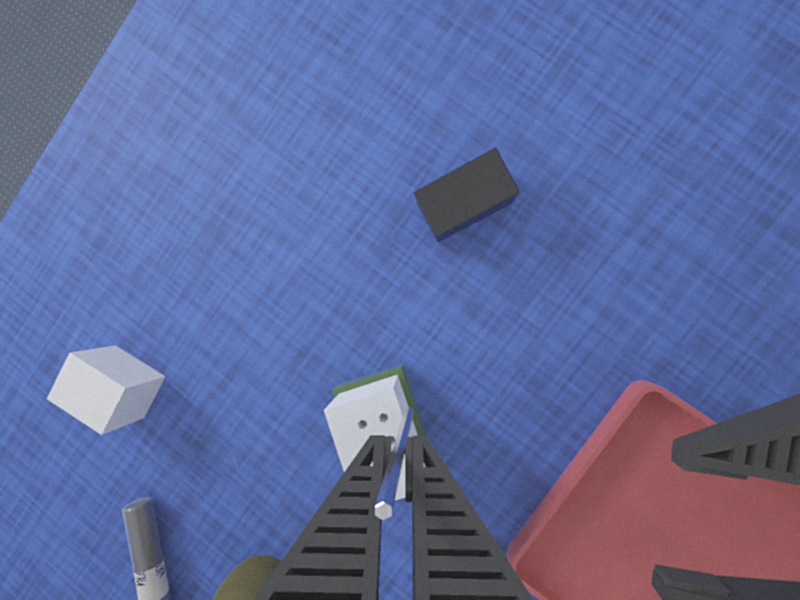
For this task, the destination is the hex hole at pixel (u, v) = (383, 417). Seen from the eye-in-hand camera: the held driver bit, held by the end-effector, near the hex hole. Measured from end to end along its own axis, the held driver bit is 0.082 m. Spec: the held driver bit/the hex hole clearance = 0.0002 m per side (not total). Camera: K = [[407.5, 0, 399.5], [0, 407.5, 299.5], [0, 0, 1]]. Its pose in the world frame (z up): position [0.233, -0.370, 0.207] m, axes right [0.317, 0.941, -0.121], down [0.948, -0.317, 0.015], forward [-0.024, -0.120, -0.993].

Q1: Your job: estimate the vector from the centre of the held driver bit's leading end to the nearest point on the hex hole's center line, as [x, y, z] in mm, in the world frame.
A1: [-0.7, -10.8, 0.8]

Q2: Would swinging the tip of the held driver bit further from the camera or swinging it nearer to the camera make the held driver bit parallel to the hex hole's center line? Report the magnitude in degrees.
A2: 0°

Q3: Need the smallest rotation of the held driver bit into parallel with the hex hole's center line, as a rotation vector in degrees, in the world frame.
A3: [-2, 1, 0]

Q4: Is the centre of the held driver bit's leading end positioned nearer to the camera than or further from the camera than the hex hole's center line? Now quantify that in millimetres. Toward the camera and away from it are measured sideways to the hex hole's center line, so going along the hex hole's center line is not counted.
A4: 5.1 mm nearer

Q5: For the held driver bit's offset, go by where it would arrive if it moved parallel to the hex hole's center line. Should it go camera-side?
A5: No.

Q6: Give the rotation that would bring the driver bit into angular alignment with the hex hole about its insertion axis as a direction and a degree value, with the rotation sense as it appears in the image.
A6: anticlockwise 19 deg

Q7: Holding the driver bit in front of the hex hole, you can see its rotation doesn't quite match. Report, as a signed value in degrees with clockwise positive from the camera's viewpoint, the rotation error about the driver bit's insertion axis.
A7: +19 degrees

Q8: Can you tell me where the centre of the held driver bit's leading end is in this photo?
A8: (409, 411)

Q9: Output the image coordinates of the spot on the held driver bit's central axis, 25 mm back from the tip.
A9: (404, 429)

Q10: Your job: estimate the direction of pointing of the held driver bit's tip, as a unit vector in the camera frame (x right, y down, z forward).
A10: [0.09, 0.02, 1.00]

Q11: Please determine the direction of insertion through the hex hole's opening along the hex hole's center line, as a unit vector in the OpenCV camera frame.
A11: [0.05, 0.01, 1.00]

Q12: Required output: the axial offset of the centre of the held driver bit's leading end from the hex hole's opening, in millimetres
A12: 0.2

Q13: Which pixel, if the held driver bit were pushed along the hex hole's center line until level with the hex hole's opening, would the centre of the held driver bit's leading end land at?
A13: (409, 411)
